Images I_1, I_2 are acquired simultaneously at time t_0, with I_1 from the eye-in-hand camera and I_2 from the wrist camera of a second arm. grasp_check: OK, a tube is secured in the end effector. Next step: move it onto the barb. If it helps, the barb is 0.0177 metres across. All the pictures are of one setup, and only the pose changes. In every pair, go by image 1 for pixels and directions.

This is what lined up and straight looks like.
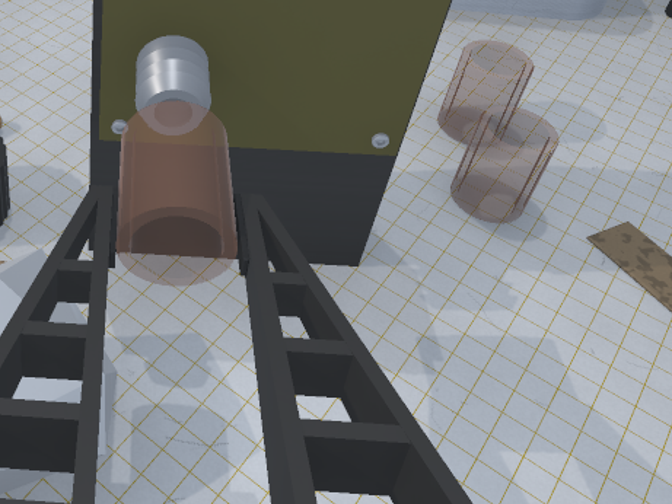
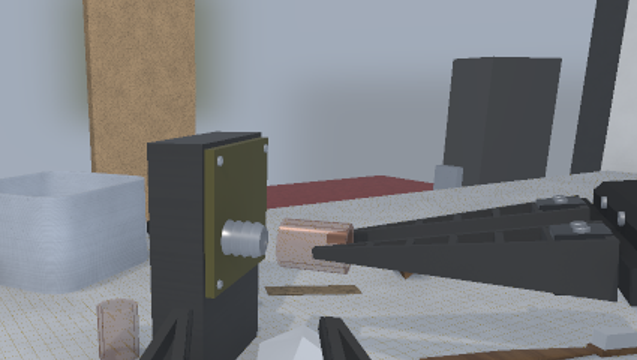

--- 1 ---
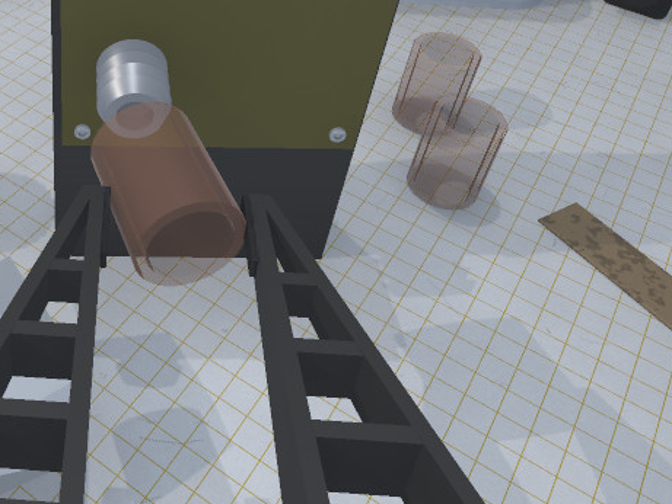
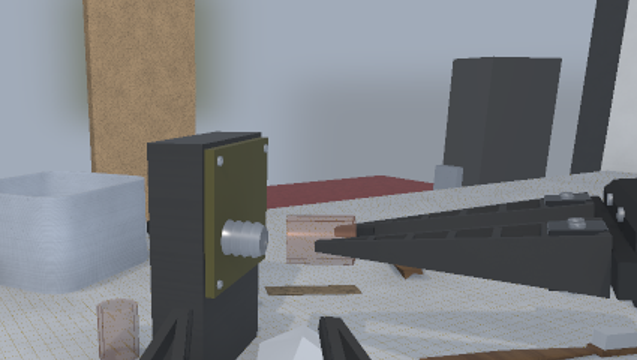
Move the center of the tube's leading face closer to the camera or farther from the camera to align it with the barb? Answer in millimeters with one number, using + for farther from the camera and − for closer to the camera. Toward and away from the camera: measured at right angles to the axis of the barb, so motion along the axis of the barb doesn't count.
1

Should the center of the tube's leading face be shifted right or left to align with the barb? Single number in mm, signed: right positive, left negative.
-1
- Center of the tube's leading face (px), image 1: (141, 143)
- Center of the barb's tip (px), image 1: (134, 116)
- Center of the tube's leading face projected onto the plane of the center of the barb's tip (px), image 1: (138, 111)

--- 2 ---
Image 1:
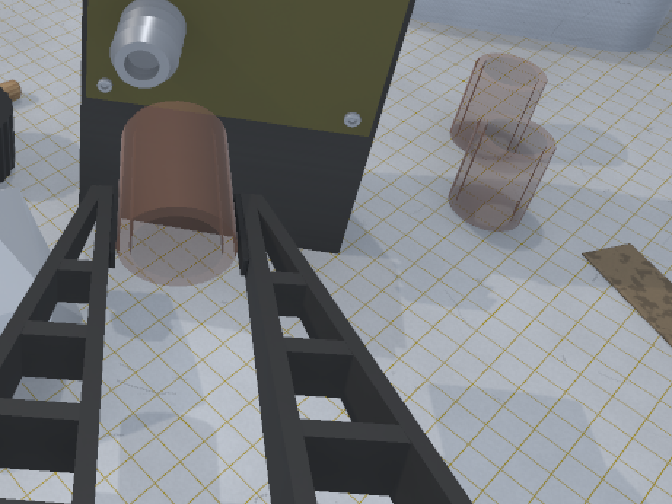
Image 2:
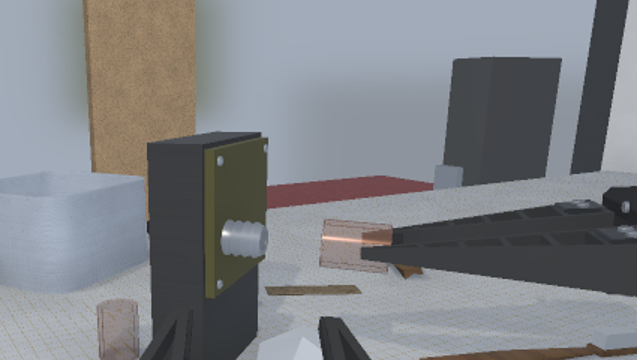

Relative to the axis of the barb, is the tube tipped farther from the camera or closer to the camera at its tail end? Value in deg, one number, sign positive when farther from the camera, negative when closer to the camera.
1

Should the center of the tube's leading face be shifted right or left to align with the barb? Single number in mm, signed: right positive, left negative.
-11
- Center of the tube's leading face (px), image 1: (173, 140)
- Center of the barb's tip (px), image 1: (141, 65)
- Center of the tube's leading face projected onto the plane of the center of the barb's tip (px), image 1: (187, 75)

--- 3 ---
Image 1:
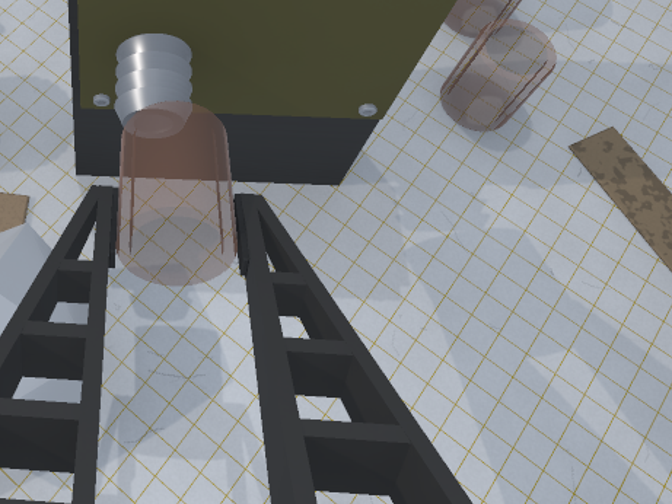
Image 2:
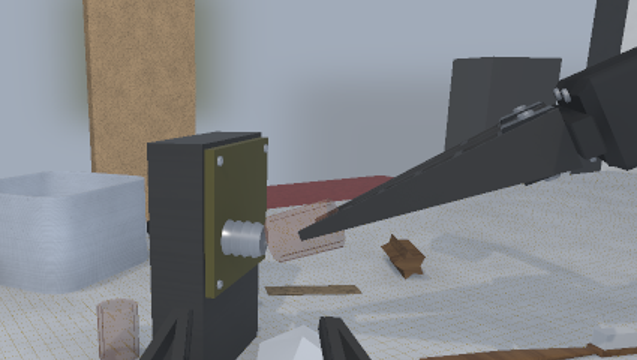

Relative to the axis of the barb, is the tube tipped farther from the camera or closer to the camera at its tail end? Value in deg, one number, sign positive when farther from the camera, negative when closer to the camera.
-20

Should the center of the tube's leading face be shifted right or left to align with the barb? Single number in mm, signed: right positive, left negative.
-5
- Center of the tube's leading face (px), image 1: (173, 140)
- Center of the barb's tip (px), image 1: (153, 124)
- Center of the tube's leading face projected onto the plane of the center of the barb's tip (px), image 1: (173, 124)

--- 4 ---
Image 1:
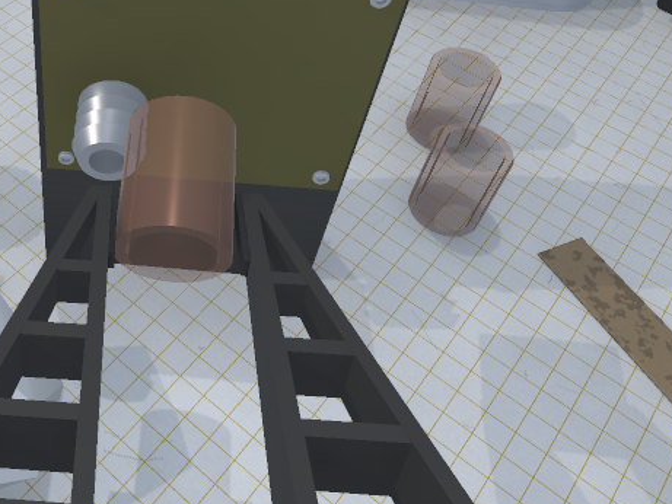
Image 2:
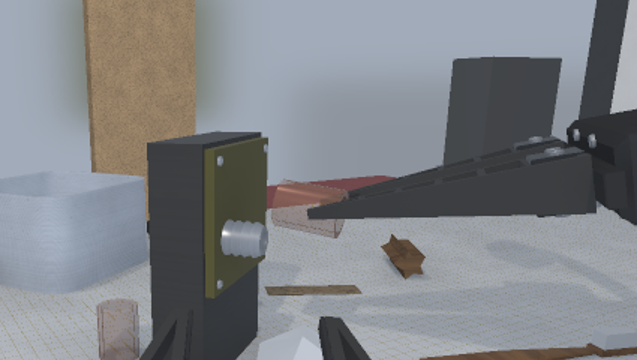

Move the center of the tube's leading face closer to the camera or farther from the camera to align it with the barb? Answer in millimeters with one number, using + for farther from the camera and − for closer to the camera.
16

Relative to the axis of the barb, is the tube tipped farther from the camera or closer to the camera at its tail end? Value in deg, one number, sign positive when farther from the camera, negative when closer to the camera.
7

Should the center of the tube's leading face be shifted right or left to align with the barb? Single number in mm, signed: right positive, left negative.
-16
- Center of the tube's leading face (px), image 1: (181, 128)
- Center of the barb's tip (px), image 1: (107, 162)
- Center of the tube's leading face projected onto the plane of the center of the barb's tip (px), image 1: (182, 120)
